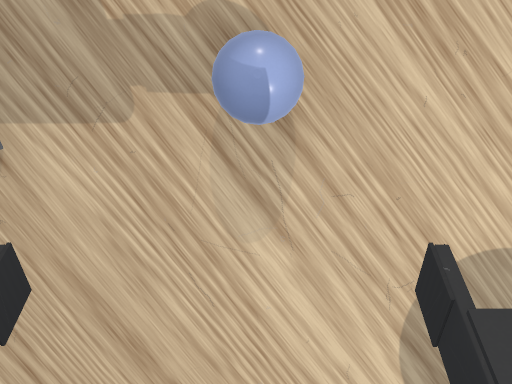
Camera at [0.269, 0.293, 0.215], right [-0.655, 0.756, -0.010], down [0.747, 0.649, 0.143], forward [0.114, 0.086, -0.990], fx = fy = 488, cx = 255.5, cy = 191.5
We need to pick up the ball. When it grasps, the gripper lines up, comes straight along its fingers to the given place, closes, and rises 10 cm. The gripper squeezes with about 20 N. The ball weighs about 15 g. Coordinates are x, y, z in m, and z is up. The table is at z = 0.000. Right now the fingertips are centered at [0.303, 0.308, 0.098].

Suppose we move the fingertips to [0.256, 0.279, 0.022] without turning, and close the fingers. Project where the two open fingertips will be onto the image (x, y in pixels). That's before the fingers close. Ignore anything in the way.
[130, 73] and [386, 72]

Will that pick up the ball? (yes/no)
yes

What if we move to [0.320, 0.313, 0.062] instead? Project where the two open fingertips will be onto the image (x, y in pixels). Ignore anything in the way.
[54, 282] and [356, 282]

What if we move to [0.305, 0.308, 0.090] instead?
[31, 264] and [404, 264]

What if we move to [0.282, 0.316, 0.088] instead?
[110, 216] and [483, 216]
